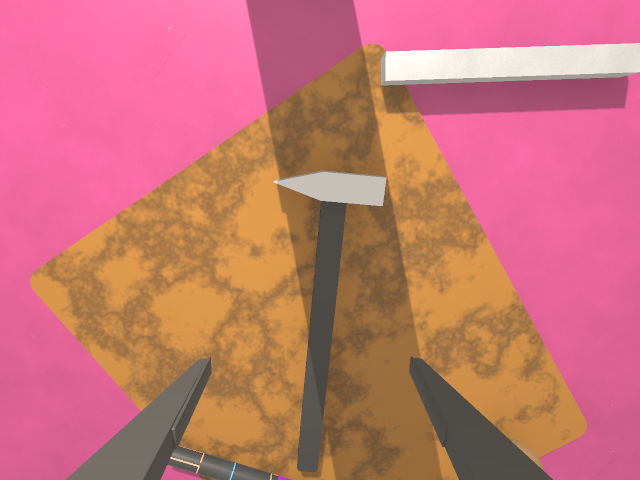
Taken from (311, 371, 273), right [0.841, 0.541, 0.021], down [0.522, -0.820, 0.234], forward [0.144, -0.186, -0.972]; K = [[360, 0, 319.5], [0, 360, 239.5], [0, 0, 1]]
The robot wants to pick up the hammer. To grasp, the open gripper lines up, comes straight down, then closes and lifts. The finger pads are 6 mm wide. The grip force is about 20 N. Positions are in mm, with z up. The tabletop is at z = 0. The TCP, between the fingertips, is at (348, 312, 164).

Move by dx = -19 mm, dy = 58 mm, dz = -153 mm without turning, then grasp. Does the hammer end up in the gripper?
No.

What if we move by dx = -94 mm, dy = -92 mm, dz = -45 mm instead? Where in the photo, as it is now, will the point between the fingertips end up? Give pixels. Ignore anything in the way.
(36, 363)

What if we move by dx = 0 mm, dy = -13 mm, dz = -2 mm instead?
(291, 387)

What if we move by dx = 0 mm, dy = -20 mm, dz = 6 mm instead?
(279, 419)

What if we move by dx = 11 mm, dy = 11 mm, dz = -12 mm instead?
(352, 336)
